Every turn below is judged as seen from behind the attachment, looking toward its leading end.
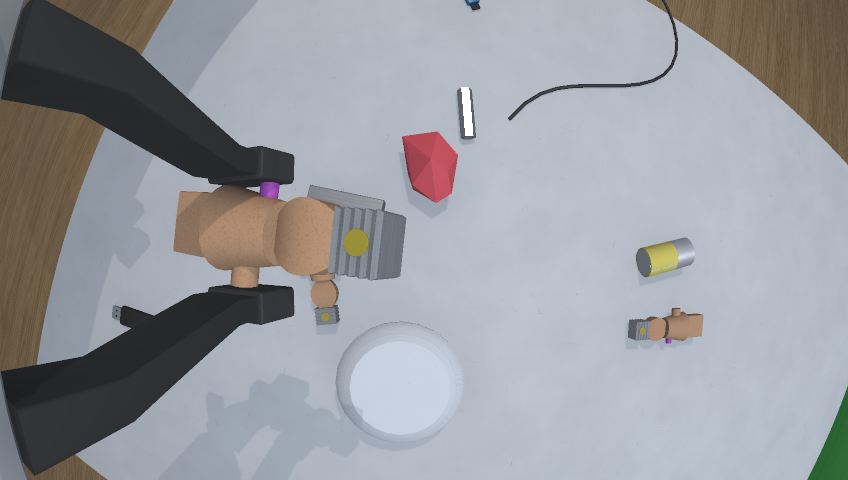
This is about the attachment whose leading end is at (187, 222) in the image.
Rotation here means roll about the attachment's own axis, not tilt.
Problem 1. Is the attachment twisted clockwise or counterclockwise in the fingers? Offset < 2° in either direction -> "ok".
Clockwise
